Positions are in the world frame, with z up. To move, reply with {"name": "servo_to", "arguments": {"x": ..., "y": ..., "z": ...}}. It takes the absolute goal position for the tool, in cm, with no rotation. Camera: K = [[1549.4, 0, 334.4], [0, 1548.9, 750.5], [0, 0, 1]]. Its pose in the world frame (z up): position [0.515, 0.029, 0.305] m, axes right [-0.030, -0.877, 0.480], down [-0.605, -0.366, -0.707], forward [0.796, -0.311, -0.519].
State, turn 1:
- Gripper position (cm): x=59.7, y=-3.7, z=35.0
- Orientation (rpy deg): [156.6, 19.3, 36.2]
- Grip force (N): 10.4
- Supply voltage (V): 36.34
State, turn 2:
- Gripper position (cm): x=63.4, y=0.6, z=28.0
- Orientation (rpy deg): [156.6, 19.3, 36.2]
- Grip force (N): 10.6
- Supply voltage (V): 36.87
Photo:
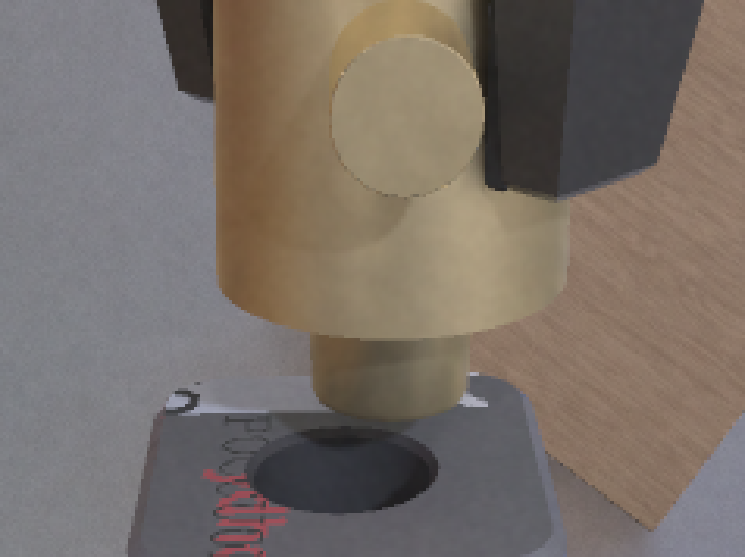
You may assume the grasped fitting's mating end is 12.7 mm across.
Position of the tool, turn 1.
x=59.7, y=-3.7, z=35.0
